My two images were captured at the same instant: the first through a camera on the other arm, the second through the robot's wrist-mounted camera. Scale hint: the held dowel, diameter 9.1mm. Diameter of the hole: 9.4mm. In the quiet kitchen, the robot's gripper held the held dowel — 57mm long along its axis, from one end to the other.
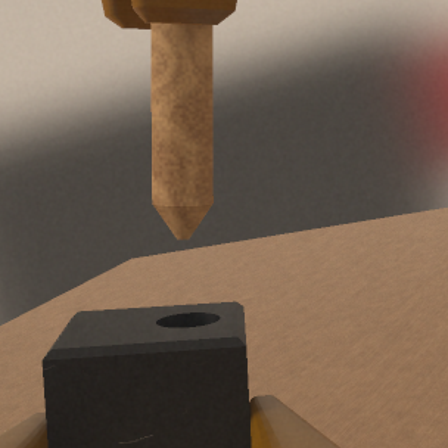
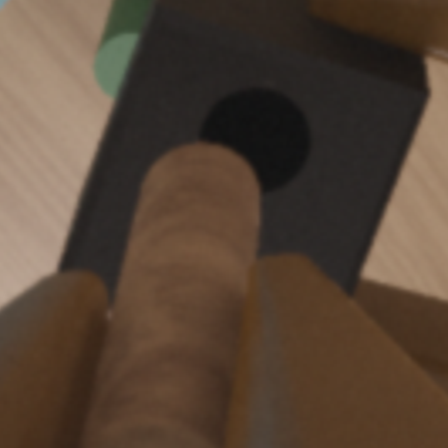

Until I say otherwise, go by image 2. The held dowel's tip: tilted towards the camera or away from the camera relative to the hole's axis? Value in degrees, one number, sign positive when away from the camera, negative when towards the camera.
3
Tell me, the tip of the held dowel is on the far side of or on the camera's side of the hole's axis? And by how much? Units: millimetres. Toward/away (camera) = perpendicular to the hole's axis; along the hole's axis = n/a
camera's side, 0.6 mm
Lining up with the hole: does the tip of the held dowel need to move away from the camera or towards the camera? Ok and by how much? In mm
away, 0.6 mm
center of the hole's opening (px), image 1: [188, 320]
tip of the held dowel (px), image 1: [183, 238]
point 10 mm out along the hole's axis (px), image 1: [184, 253]
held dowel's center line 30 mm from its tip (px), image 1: [182, 39]
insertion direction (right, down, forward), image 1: [0.03, 0.99, 0.10]
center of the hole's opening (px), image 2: [255, 141]
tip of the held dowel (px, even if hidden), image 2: [203, 179]
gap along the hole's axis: 11.6 mm
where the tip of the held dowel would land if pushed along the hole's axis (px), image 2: [211, 130]
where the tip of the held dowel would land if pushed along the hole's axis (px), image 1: [187, 314]
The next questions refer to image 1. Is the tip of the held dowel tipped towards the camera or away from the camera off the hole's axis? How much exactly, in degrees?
0°
